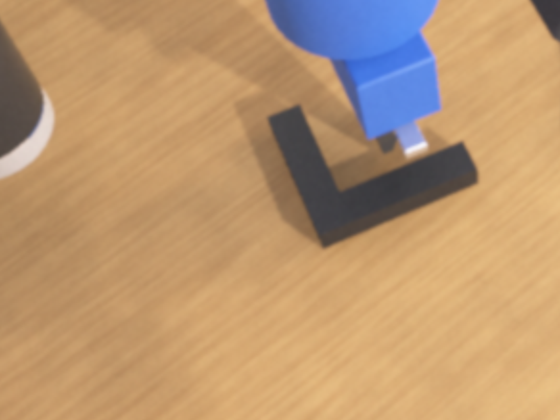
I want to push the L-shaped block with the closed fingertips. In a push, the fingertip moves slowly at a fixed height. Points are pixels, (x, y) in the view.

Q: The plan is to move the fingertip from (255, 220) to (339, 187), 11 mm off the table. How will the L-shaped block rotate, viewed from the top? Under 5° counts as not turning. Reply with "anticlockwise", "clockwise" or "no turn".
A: no turn
